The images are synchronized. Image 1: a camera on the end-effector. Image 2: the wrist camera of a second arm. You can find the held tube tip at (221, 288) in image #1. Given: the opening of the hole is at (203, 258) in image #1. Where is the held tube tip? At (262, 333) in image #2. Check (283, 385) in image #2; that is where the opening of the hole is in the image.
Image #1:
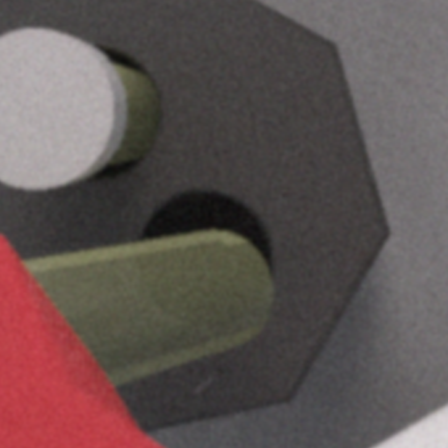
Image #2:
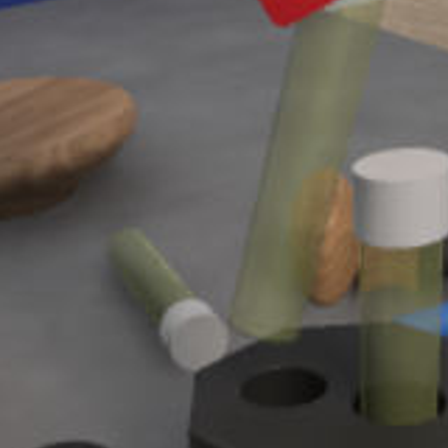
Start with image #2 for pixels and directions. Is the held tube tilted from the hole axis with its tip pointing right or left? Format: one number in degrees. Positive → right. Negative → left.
-16

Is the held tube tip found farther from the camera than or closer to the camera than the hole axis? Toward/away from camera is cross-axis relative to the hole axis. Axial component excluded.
Farther

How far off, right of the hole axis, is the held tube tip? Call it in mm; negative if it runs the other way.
-3.9

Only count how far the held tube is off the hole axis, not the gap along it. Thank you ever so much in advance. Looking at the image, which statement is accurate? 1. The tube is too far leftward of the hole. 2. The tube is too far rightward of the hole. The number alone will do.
1

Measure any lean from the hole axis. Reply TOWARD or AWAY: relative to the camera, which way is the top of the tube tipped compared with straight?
AWAY
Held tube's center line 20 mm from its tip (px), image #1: (155, 304)
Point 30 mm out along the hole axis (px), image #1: (186, 279)
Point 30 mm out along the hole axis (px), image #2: (277, 249)
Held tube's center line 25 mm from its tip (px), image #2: (291, 211)
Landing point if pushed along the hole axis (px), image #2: (264, 385)
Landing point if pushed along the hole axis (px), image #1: (226, 279)
